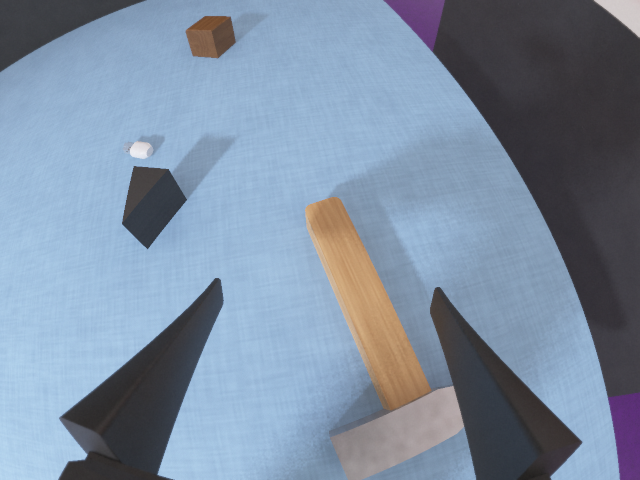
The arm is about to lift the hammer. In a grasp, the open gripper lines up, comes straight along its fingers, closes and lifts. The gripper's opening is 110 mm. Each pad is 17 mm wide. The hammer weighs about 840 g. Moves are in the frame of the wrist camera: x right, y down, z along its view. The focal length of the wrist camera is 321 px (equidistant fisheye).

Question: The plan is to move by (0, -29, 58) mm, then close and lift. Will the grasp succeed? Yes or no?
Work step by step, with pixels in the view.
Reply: Open fingertips: (246, 236) and (404, 242)
Their height above the table: 31 mm
Way in: clear.
Between the pads: nothing. They close 1 mm to the side of it.
Answer: No
